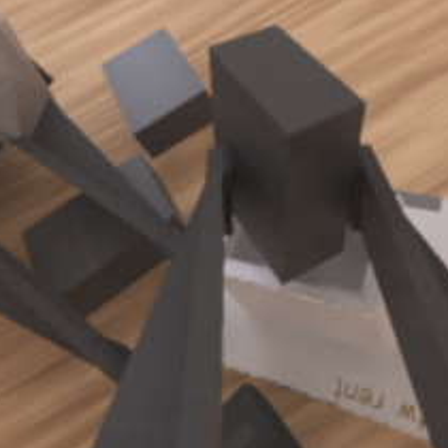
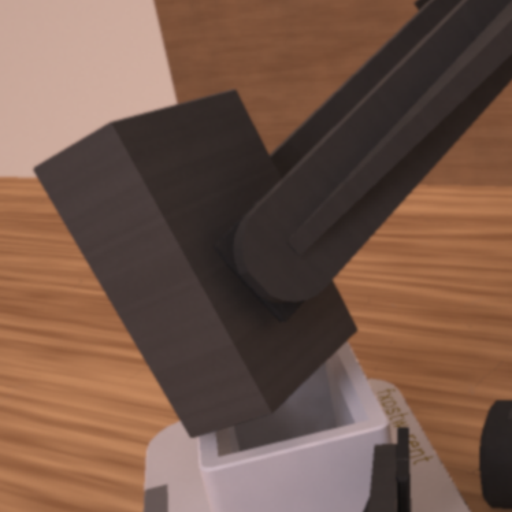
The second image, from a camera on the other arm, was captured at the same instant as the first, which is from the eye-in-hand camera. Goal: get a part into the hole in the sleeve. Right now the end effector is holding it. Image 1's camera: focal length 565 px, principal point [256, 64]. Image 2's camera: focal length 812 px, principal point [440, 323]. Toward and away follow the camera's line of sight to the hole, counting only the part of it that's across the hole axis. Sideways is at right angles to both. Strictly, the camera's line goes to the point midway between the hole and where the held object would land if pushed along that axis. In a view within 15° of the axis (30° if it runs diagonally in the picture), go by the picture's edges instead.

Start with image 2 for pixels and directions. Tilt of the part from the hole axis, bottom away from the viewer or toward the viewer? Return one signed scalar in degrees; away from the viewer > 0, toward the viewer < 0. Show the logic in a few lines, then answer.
If it were straight, the part would be seen about 65° from end-on
It's seen about 77° from end-on
Its upper end leans 77 - 65 = 12° away from the viewer, so its bottom points toward the viewer
So: -12
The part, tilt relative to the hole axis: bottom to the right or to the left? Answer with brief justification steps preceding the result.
Bottom at [280, 381]
30 mm back along its center line: [197, 228]
If it were straight, that would be at [246, 217]
The difference has a component of 51.7 px to the left
At about 6.23 px/mm, that's 51.7 / 6.23 = 8.3 mm
Its upper end leans asin(8.3 / 30) = 16° that way, so its bottom points to the right
So: right
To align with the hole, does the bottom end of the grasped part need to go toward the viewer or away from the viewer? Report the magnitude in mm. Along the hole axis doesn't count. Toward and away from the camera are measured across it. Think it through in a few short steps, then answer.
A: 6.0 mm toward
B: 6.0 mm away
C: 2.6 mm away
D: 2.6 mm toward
Image 2: bottom at [280, 381], hole at [280, 387]
Image 1: bottom at [276, 220], hole at [302, 232]
Let g be the gap along the axis, d the offset away from image 2's camera, and s the offset to the right in image 2
s ≈ 0.2 mm
In image 2 it looks 1.0 mm out along the axis: 0.9 g + 0.44 d = 1.0
In image 1 it looks 5.7 mm out along the axis: 0.49 g - 0.64 d - 0.59 s = 5.7
Solving: g = 4.0 mm, d = -6.0 mm
So: B
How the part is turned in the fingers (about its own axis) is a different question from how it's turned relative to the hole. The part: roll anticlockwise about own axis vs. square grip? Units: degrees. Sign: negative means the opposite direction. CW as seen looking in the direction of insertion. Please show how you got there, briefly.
Across its bottom, its midline runs from [243, 393] to [320, 368]
Square in the fingers, that would run from [260, 381] to [303, 381]
So it's rolled about 28° anticlockwise
So: +28
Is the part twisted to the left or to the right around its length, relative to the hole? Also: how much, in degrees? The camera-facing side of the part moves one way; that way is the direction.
36 degrees left
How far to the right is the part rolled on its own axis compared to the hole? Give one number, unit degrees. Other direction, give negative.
-36
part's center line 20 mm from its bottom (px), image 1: [278, 167]
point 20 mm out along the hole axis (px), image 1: [281, 194]
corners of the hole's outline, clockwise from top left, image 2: [218, 362], [320, 339], [355, 417], [229, 448]
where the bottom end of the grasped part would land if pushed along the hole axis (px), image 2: [284, 401]
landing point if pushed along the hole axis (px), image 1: [281, 227]
